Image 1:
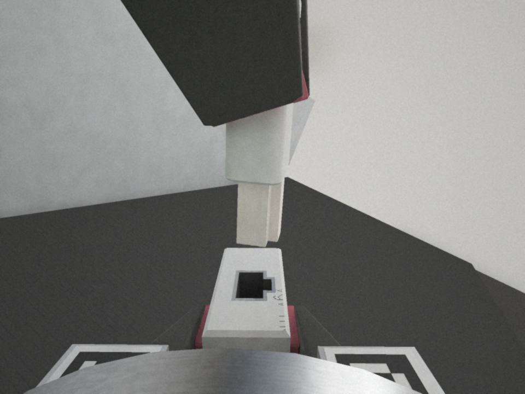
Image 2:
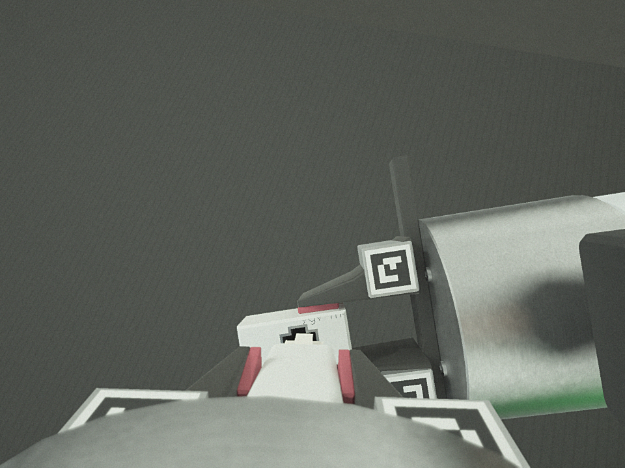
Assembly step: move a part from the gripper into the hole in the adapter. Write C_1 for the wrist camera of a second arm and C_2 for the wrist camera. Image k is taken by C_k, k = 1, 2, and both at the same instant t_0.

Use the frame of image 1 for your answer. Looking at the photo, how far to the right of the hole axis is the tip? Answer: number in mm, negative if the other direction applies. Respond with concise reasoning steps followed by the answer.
Tip at x=256, y=235, hole at x=250, y=284
Gap along the axis ≈ 15.3 mm
Pushed straight in, it lands at x=256, y=289
Its miss has a component of 5.8 px right
Scale that way ≈ 3.87 px/mm
Offset = 5.8 / 3.87 = 1.5 mm
Final answer: +1.5
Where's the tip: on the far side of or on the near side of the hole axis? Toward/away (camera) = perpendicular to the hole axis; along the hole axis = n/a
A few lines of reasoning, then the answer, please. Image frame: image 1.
Image 1: tip at x=256, y=235, hole at x=250, y=284
Image 2: tip at x=304, y=351, hole at x=300, y=343
Let g be the gap along the axis, d the offset away from image 1's camera, and s the offset to the right in image 1
s ≈ 1.5 mm
In image 1 it looks 11.4 mm out along the axis: 0.83 g + 0.55 d - 0.01 s = 11.4
In image 2 it looks 1.6 mm across the axis (right is positive): -0.94 d - 0.35 s = 1.6
Solving: g = 15.3 mm, d = -2.3 mm
Final answer: Near side
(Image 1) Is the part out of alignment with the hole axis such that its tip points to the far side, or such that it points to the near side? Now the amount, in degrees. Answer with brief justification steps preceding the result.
If it were straight, the part would be seen about 65° from end-on
It's seen about 65° from end-on
Its rear end leans 65 - 65 = 0°
Final answer: 0°
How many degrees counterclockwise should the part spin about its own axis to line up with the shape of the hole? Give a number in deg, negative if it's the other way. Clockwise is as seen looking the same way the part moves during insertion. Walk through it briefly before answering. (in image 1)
Across its tip, its midline runs from x=238, y=232 to x=274, y=237
Matched to the hole, that would run from x=237, y=234 to x=274, y=235
So it's rolled about 10° clockwise
Final answer: +10
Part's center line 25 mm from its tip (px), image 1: x=261, y=129
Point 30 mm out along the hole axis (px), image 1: x=249, y=172
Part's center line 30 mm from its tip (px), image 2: x=299, y=385
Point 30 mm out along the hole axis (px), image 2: x=294, y=375
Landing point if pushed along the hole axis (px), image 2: x=305, y=338
